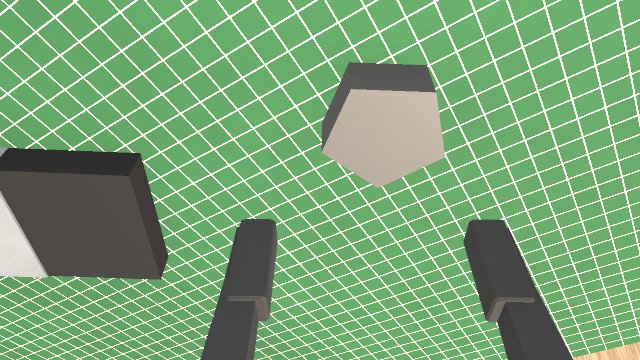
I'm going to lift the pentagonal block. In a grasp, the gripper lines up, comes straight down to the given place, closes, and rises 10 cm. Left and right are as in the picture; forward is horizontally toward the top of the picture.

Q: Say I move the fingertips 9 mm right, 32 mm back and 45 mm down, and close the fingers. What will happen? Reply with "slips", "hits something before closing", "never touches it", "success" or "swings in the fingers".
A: never touches it
